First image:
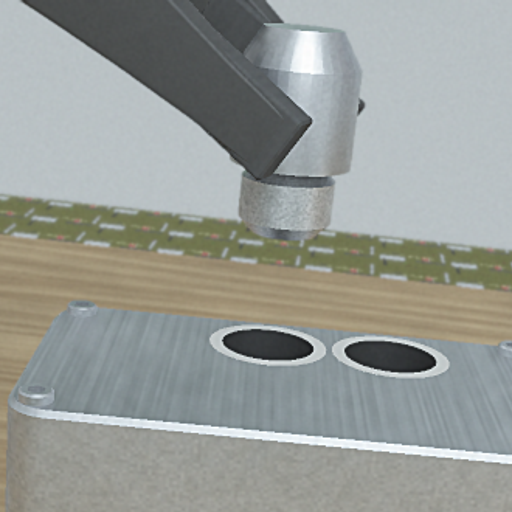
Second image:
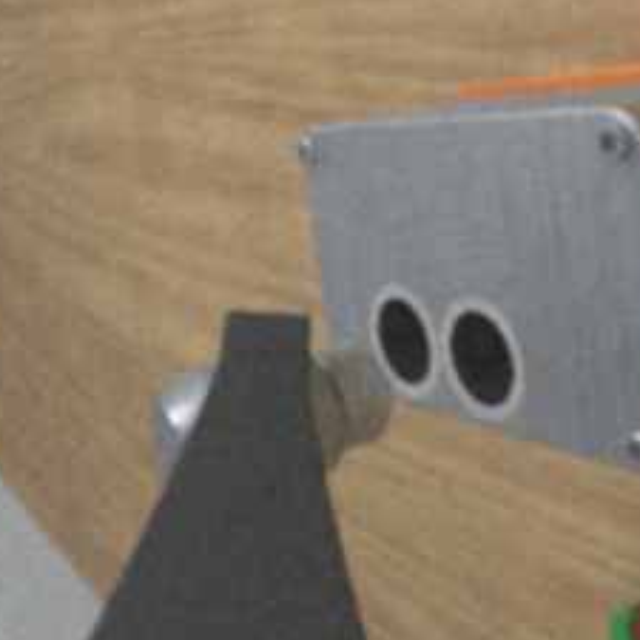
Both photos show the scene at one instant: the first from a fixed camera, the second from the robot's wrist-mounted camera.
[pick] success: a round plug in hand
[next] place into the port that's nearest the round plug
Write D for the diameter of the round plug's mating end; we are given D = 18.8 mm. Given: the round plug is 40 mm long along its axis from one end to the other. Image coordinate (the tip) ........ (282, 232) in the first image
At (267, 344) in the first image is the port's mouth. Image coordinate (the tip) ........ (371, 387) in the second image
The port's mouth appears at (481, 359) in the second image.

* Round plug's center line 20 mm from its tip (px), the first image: (293, 133)
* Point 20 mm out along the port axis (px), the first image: (277, 253)
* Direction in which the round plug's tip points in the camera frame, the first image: [-0.08, 0.93, 0.35]
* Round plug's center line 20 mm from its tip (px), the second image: (274, 418)
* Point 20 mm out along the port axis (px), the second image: (396, 387)
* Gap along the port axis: 25 mm
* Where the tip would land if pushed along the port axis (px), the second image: (478, 351)
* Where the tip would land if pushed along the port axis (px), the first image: (270, 347)
